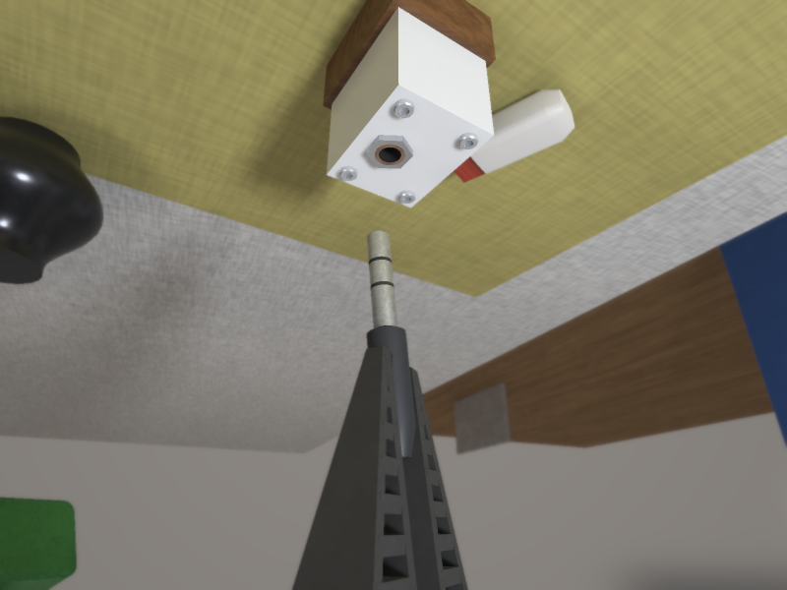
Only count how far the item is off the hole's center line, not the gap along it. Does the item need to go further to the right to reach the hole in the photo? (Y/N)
Y

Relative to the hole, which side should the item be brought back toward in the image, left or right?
Right

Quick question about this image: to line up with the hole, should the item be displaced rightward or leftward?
It should be displaced rightward.

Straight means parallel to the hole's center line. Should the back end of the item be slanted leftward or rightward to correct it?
It should be slanted leftward.

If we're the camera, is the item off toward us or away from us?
toward us

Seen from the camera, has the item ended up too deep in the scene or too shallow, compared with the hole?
Too shallow
